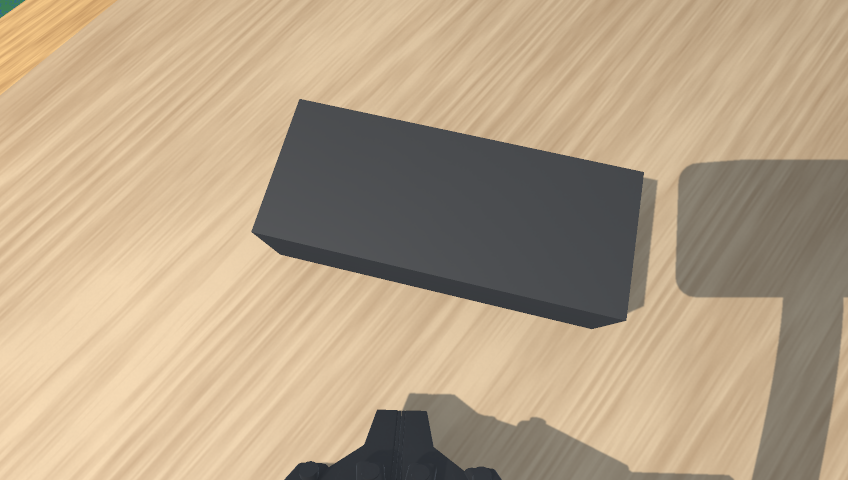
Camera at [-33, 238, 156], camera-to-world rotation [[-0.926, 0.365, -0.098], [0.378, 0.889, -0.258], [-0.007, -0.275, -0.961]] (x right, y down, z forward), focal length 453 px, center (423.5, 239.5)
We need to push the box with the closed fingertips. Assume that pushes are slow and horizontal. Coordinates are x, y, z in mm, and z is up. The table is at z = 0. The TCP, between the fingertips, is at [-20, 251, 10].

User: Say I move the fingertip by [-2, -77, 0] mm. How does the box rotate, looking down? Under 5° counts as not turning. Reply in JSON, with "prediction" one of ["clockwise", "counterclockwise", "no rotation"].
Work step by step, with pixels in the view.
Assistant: The push goes from [401, 429] to [324, 203].
In the view, it goes mostly up.
The center of mass is at [448, 216].
The push's line passes left of the center of mass.
Pushing up, left of the center of mass, turns it clockwise.
Answer: {"prediction": "clockwise"}

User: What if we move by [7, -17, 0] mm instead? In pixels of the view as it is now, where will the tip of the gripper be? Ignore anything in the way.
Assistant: [360, 384]

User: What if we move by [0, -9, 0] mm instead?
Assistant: [390, 398]
